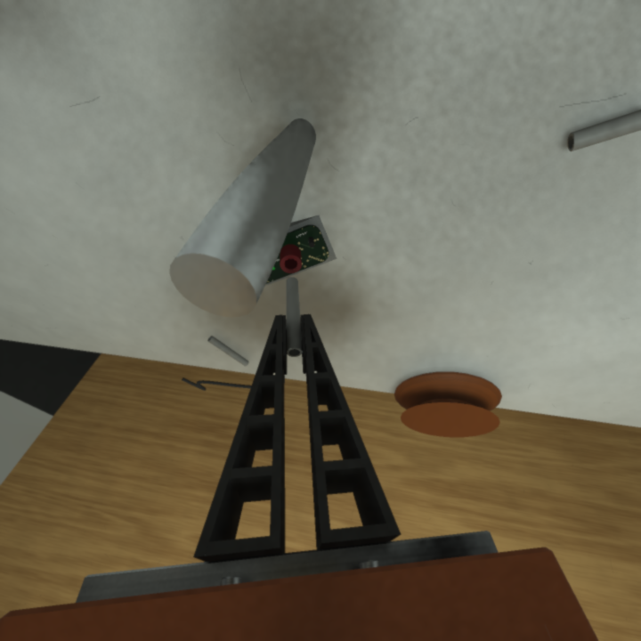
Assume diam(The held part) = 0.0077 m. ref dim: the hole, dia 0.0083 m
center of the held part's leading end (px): (292, 282)
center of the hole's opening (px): (290, 264)
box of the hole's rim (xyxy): [284, 259, 297, 269]
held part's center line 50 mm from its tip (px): (294, 342)
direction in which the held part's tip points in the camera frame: [-0.09, -0.71, 0.70]
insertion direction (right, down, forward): [-0.09, -0.71, 0.70]
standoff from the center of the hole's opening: 13 mm
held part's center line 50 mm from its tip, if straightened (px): (294, 342)
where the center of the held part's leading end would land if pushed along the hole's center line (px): (291, 269)
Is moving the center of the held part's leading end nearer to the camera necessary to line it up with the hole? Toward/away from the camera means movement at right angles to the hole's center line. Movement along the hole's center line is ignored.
yes
